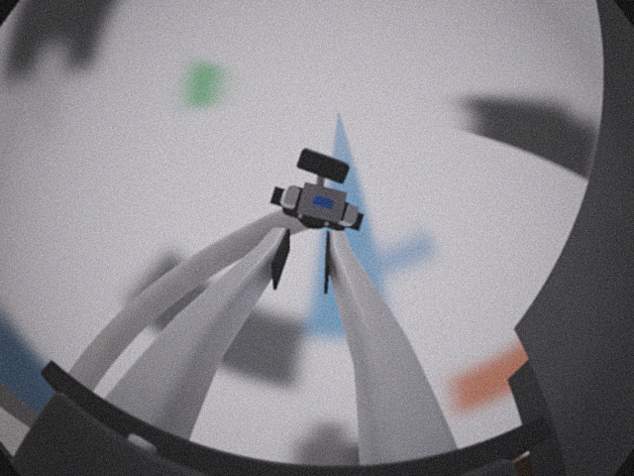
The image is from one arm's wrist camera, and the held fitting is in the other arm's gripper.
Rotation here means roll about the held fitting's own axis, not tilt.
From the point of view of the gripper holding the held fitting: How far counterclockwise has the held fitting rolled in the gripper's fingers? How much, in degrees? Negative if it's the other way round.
-4
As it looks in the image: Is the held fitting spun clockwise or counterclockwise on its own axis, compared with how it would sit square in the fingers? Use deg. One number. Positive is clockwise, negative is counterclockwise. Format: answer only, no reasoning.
-4
